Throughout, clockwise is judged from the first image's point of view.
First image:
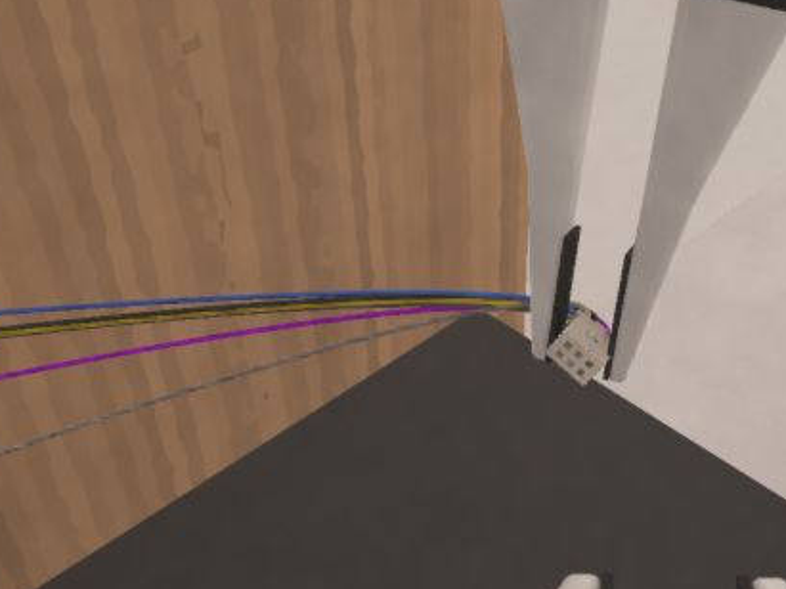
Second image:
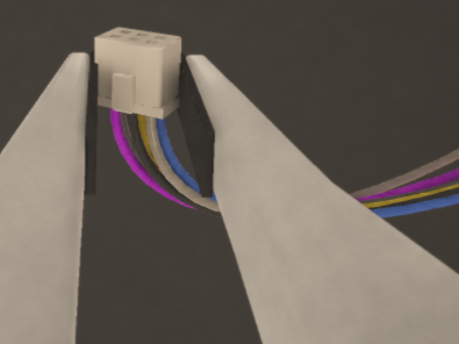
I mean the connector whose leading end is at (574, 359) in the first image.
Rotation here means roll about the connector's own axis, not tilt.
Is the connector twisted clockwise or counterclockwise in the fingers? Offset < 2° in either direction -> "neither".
clockwise
